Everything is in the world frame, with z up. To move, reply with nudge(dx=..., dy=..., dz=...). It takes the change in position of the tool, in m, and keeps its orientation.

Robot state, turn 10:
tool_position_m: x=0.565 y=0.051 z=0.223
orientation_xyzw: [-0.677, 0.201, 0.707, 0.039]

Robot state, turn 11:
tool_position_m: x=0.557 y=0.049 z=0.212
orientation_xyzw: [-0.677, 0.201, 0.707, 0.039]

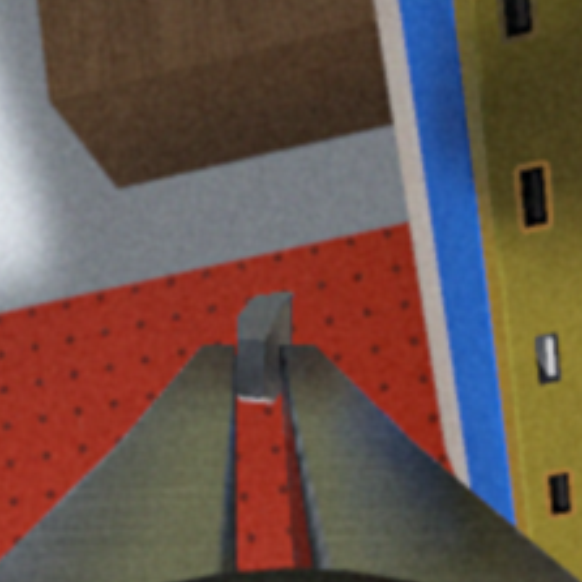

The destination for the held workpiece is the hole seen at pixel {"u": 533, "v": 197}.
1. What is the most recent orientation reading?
[-0.677, 0.201, 0.707, 0.039]

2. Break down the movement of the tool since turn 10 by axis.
x=-0.008 y=-0.002 z=-0.011

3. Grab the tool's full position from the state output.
x=0.557 y=0.049 z=0.212
